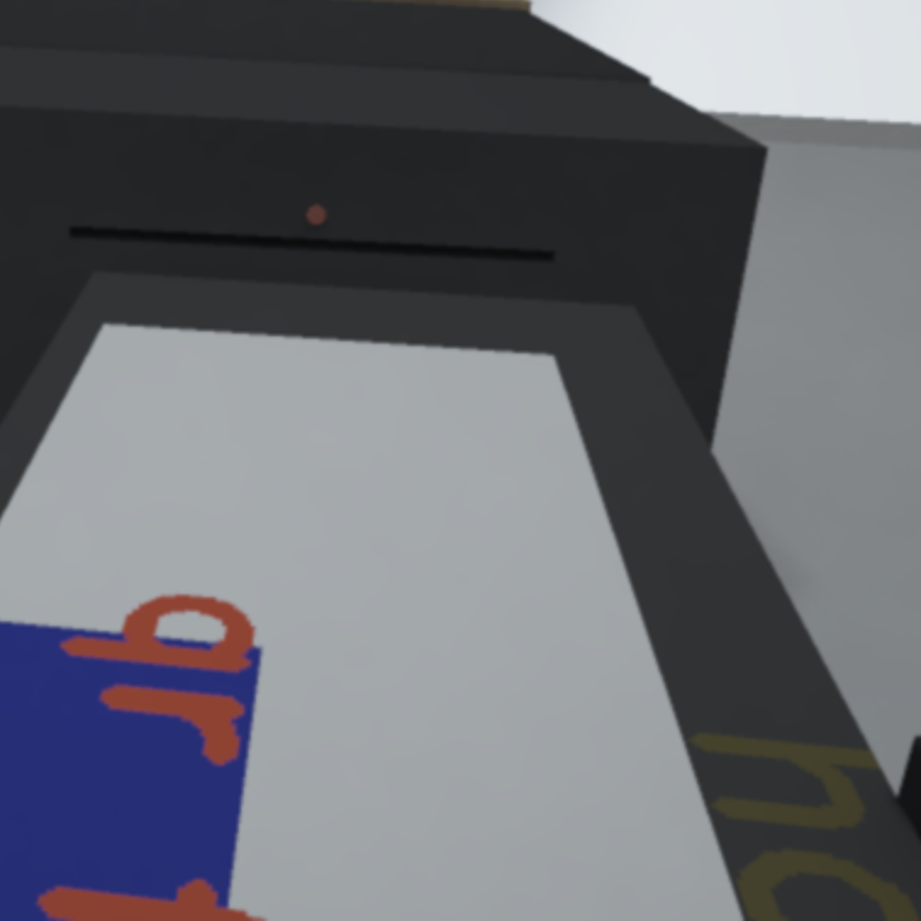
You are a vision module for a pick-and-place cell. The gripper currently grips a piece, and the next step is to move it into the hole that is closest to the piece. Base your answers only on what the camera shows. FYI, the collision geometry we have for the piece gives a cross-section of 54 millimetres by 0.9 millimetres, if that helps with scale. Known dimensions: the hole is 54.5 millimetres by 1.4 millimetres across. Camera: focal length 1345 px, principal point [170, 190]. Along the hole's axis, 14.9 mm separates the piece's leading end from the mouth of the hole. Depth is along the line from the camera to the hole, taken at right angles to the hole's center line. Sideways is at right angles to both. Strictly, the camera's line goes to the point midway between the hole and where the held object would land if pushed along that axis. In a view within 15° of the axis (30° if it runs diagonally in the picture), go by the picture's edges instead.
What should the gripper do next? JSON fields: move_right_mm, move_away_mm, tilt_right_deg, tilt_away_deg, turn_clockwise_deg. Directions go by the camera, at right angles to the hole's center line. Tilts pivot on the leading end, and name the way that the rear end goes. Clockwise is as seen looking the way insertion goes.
{"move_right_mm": -2.3, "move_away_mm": -1.1, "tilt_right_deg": 8, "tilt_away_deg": 4, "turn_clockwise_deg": 2}
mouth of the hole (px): [313, 244]
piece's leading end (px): [356, 291]
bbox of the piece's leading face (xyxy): [107, 271, 619, 313]
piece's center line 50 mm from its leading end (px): [348, 548]
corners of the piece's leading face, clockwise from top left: [107, 271], [619, 304], [618, 313], [107, 279]
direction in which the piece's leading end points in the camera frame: [0.14, -0.27, 0.95]
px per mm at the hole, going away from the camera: 8.5
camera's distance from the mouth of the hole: 15.1 cm
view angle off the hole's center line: 19.6 degrees
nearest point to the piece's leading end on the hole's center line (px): [331, 291]
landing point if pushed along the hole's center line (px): [336, 245]
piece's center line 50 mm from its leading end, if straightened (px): [473, 558]
